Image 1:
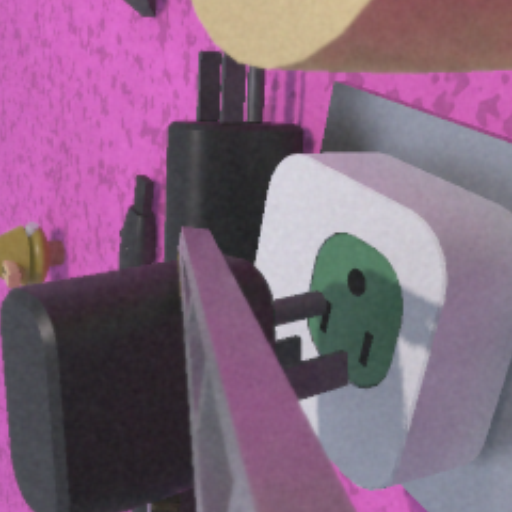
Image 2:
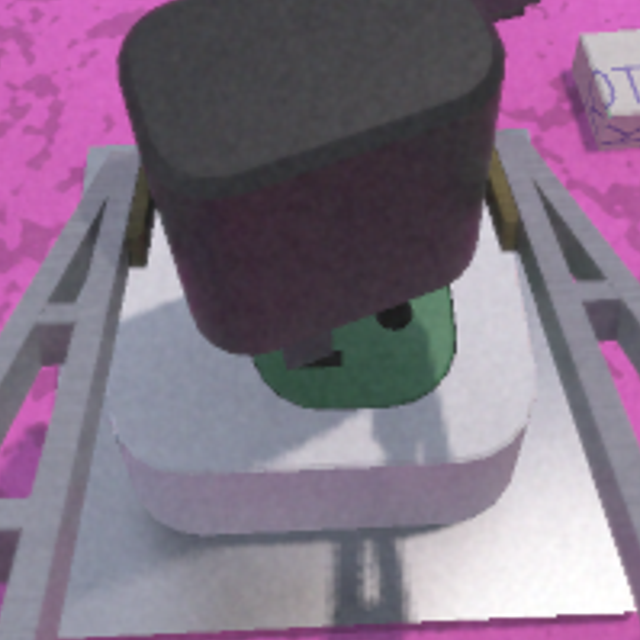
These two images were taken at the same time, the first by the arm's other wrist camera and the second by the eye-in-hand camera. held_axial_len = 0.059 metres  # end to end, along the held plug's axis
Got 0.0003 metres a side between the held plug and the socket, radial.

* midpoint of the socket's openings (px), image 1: (350, 309)
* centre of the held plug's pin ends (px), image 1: (321, 332)
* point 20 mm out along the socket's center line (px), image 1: (264, 320)
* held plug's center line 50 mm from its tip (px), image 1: (81, 395)
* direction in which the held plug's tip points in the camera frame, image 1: [0.86, -0.10, 0.51]
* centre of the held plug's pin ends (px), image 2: (328, 299)
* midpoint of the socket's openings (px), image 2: (351, 313)
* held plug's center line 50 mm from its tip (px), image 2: (313, 99)
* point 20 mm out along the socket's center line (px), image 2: (353, 238)
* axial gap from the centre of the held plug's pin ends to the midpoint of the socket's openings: 7.5 mm
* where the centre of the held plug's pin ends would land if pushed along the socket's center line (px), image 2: (329, 326)
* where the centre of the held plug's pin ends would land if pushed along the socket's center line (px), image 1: (352, 327)

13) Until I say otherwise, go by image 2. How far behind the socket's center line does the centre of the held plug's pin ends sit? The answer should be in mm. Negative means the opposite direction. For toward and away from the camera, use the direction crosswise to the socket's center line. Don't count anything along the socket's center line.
-1.9

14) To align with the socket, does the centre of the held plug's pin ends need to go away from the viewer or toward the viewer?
away

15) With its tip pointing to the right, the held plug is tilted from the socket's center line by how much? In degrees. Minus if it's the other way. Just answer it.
+2

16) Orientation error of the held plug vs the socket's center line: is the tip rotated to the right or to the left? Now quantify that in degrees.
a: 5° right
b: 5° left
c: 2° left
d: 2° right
d

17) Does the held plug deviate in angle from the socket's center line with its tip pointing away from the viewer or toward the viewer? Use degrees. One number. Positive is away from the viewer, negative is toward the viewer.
+5

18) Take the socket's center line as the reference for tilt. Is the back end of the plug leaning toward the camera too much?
Yes

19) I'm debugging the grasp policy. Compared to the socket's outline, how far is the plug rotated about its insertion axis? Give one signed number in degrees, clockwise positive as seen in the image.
-17°

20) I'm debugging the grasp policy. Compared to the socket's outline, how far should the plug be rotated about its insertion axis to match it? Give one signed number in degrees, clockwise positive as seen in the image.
17°
